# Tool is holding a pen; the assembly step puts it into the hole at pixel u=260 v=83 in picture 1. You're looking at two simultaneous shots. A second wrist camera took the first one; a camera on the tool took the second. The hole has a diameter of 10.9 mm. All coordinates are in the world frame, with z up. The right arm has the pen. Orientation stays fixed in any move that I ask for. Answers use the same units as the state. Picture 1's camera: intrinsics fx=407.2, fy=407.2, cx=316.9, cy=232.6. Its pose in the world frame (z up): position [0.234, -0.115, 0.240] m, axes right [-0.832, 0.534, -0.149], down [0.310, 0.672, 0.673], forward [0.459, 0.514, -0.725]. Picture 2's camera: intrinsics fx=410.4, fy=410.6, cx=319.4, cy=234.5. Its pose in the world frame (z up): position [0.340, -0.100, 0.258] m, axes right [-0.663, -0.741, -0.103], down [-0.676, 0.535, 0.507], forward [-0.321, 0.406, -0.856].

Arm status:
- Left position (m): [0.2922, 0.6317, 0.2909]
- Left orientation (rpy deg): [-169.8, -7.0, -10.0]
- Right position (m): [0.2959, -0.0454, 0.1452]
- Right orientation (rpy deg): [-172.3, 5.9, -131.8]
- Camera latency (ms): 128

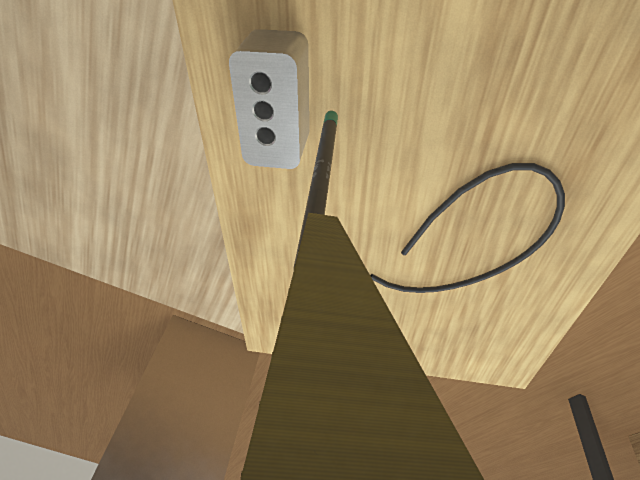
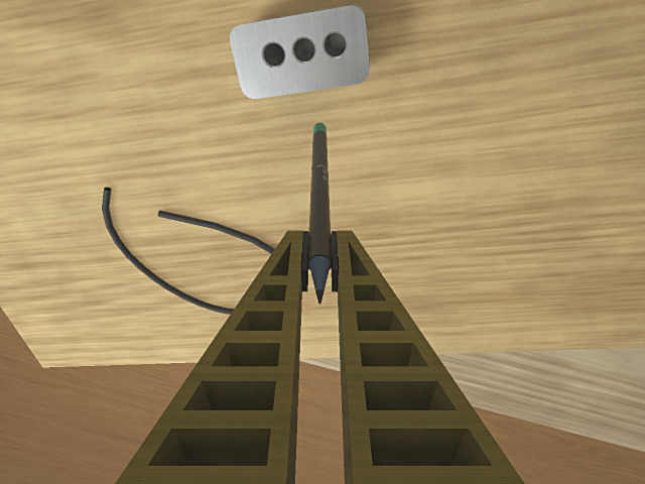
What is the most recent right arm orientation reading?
[-172.3, 5.9, -131.8]
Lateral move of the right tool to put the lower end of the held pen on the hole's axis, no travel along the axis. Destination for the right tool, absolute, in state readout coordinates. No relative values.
[0.3213, -0.0775, 0.1452]
